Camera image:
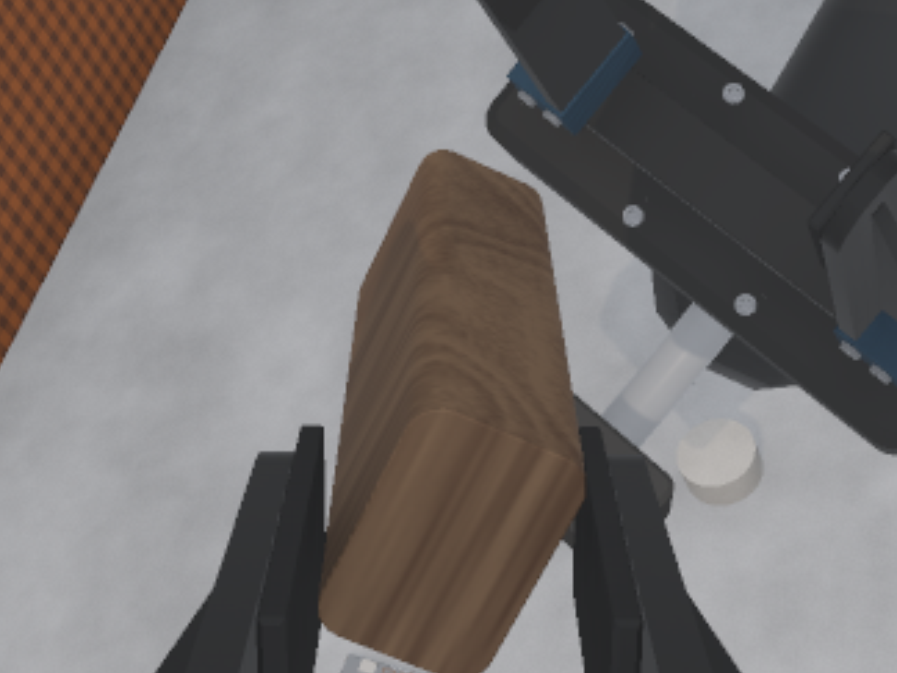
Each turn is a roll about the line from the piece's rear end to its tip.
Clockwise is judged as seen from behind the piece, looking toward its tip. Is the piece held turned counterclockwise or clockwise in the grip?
clockwise

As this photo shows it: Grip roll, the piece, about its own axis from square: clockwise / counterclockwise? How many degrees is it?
clockwise, 24.8 degrees
